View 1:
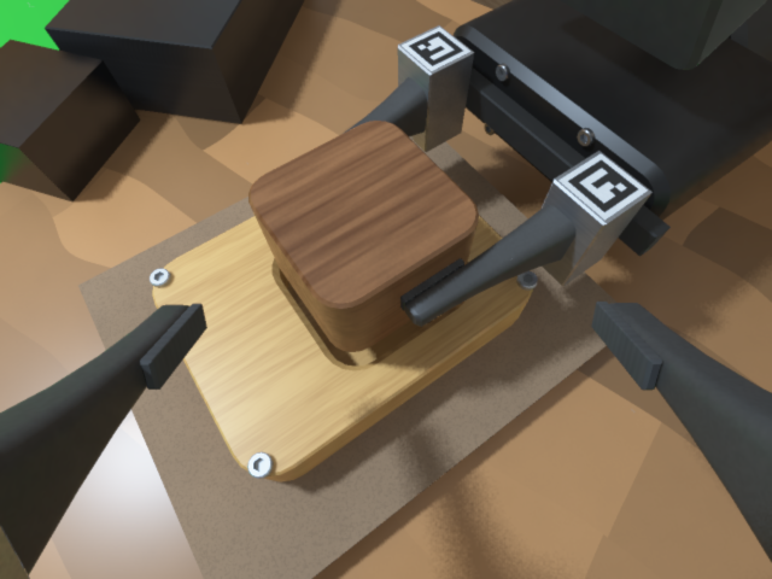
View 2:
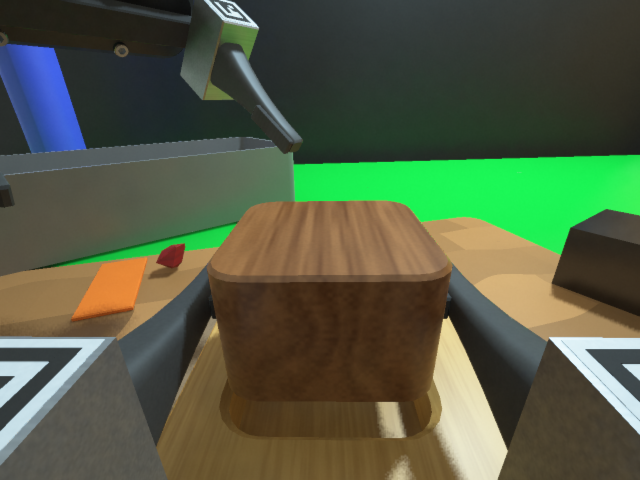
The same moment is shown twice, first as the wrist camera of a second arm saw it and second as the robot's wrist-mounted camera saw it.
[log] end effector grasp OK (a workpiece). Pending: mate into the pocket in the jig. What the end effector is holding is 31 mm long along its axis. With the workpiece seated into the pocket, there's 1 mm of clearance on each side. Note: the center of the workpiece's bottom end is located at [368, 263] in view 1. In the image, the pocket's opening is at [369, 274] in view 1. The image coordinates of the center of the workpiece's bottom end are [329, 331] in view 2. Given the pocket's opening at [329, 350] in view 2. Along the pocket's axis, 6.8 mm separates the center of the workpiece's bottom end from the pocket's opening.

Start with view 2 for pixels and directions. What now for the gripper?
It's lined up and straight, so slide it straight in.
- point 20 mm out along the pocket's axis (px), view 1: [365, 240]
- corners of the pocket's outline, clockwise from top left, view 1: [267, 260], [387, 192], [475, 289], [347, 376]
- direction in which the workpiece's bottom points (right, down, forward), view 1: [0.02, 0.46, 0.89]
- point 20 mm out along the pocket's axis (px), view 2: [329, 291]
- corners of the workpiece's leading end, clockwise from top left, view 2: [263, 288], [395, 287], [436, 401], [224, 400]
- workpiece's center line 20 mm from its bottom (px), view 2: [328, 268]
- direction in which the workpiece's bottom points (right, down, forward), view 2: [0.02, 0.91, 0.42]
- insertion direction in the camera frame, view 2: [0.02, 0.91, 0.42]
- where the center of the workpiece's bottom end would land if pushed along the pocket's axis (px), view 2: [329, 350]
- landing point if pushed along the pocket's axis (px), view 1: [369, 274]
